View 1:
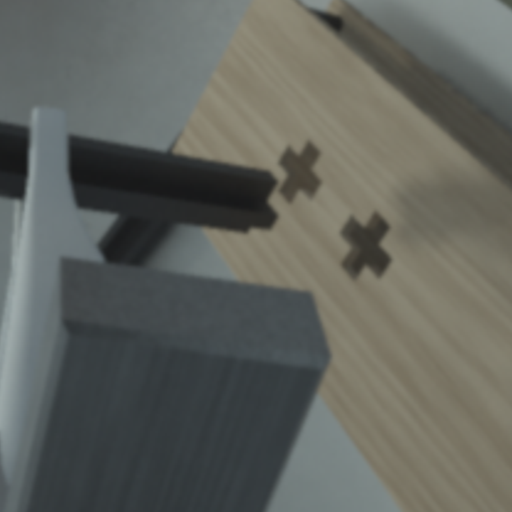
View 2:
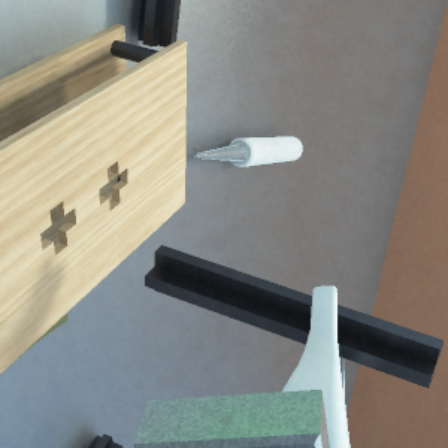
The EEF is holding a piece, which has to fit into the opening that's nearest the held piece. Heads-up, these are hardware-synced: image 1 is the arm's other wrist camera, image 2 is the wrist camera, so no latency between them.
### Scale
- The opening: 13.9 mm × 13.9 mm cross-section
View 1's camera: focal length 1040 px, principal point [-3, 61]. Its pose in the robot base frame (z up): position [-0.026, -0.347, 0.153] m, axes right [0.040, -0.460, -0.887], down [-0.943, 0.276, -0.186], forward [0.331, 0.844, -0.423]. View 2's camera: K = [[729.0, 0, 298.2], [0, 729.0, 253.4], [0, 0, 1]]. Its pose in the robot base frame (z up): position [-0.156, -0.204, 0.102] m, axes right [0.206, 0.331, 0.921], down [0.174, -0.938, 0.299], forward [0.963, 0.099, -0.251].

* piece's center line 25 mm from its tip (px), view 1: [146, 183]
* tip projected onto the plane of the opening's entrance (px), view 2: [67, 236]
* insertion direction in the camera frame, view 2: [-0.92, -0.30, 0.25]
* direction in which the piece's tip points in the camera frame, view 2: [-0.92, -0.30, 0.25]
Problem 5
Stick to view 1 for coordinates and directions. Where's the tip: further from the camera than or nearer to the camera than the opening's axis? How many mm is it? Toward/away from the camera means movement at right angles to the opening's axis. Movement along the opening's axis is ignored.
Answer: further, 0.2 mm
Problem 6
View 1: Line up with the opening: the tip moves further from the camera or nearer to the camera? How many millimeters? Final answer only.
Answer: nearer, 0.2 mm
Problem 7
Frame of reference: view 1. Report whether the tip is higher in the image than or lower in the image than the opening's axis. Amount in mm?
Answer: higher, 5.0 mm
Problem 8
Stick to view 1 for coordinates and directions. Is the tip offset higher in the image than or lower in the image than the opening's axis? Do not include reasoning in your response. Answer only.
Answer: higher
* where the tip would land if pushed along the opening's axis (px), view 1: [367, 220]
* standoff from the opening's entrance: 27.2 mm
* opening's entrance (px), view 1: [365, 246]
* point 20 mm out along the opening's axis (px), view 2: [126, 252]
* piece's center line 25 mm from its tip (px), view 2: [247, 299]
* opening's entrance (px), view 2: [59, 228]
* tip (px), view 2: [158, 268]
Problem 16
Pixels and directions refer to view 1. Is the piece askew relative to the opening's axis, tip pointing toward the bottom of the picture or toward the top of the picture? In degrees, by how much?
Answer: 0°
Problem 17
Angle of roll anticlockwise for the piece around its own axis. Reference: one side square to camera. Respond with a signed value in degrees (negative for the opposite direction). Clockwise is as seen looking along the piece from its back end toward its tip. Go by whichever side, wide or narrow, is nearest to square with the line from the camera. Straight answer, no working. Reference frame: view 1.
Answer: -32
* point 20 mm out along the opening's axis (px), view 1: [286, 234]
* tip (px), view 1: [258, 202]
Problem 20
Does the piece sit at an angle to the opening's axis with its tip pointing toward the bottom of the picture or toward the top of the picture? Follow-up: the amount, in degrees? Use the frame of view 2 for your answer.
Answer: 0°
